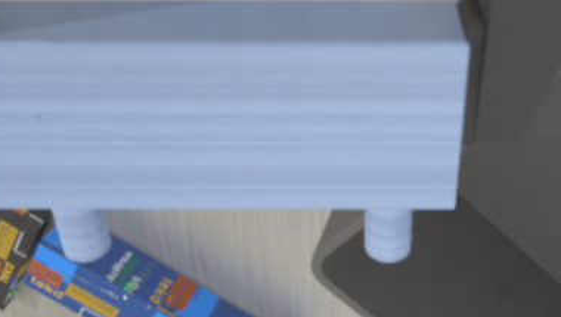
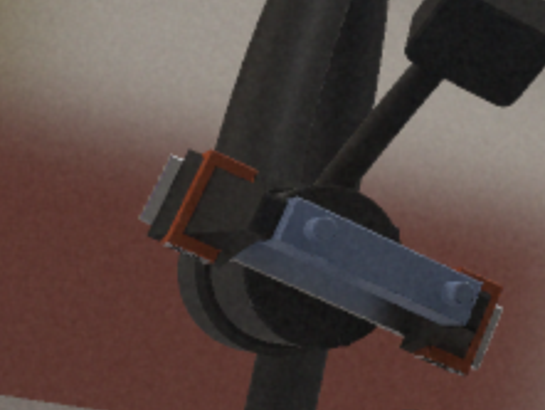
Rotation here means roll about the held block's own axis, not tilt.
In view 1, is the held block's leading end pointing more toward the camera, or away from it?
away

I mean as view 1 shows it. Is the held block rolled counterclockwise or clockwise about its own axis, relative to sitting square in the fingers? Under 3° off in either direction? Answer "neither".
neither
